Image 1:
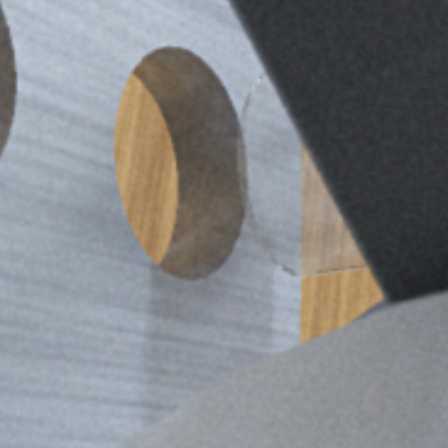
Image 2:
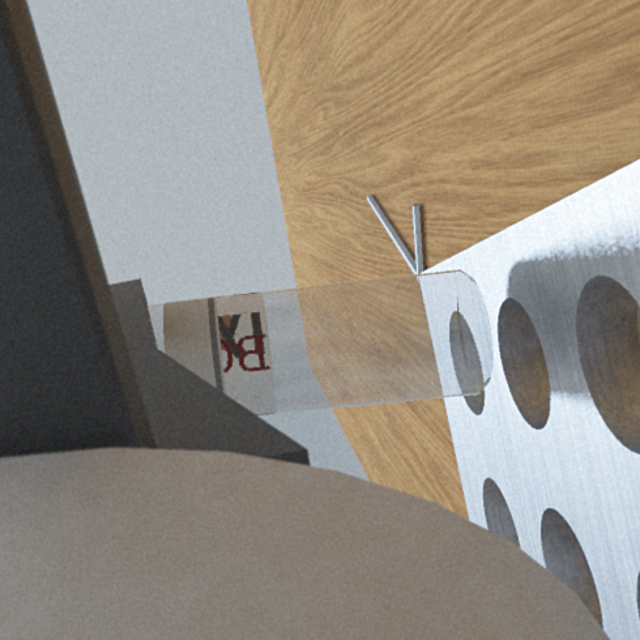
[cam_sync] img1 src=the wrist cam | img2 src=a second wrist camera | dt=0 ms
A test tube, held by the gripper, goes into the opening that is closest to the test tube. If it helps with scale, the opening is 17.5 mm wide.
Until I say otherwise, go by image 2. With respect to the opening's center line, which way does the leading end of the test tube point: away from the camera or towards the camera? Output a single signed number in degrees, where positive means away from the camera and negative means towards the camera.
0

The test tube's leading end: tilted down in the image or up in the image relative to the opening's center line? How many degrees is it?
3° down
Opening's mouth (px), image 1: [186, 161]
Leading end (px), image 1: [284, 169]
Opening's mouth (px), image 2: [522, 363]
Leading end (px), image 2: [474, 330]
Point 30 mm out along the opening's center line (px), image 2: [292, 398]
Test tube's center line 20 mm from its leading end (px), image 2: [320, 346]
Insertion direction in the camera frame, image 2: [0.97, -0.17, -0.15]
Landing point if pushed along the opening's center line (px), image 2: [514, 324]
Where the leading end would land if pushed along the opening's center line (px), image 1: [223, 180]
